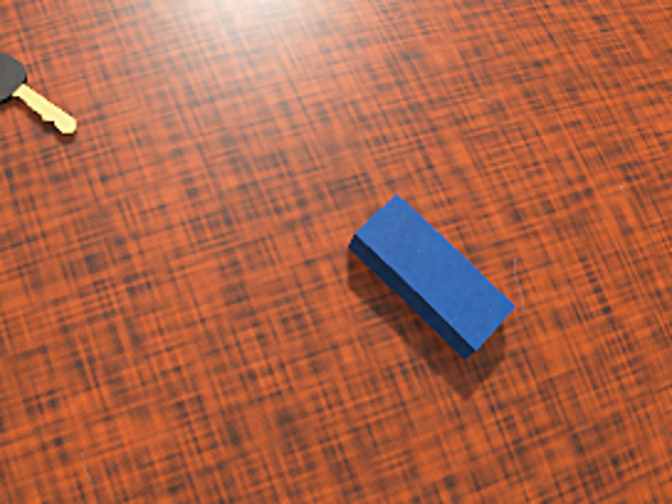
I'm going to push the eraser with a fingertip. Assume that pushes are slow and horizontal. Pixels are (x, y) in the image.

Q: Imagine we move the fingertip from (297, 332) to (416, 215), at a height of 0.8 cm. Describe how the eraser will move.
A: It slides, and turns clockwise by about 50° (seen from above).
